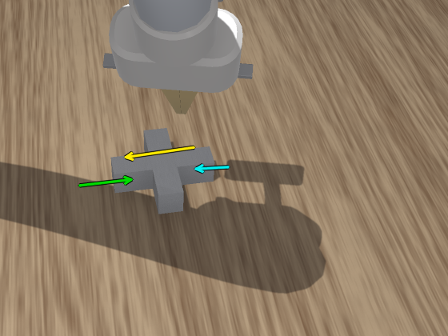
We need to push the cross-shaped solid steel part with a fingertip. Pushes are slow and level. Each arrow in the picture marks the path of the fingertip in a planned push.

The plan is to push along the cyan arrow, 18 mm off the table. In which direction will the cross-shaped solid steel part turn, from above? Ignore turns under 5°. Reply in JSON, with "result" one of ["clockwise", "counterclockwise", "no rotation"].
{"result": "no rotation"}
